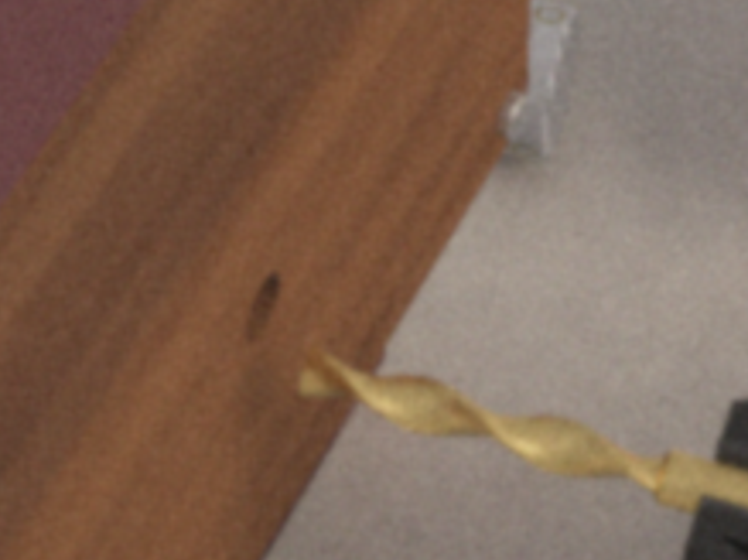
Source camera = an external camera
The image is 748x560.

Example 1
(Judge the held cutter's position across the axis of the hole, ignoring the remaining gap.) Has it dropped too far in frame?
Yes

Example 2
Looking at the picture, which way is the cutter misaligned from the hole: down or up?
Down

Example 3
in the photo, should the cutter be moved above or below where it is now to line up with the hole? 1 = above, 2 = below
1

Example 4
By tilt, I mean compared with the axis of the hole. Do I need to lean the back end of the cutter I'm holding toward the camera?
Yes.

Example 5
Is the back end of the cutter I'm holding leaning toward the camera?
No.

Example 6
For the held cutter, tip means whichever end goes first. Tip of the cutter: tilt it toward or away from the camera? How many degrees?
Away, 8°

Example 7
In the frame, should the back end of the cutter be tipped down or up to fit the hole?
down
